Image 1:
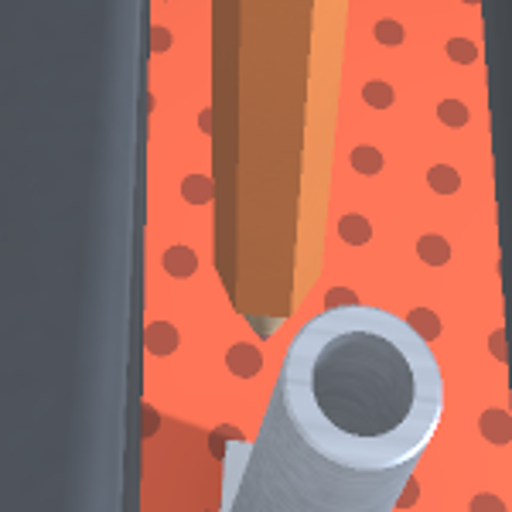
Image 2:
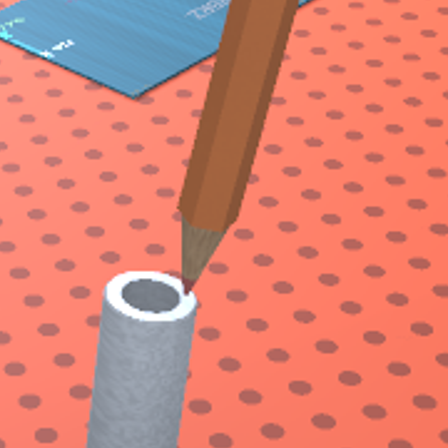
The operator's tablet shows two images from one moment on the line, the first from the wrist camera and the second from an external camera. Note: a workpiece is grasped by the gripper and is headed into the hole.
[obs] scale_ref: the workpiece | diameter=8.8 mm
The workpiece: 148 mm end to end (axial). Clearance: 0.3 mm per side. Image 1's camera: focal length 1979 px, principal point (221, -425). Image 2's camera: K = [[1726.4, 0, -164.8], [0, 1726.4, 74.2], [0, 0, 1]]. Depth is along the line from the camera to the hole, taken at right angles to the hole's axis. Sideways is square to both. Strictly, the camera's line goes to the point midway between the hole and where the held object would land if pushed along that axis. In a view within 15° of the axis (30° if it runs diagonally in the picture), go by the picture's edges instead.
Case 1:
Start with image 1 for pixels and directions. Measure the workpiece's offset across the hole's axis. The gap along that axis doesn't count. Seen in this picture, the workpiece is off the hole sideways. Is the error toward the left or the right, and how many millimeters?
Toward the left, 9.5 mm
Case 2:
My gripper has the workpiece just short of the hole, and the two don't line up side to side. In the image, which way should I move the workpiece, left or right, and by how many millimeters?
Right, 9.5 mm
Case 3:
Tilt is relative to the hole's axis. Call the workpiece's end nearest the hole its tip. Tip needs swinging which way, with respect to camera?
Toward the camera.
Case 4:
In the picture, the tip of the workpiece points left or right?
right
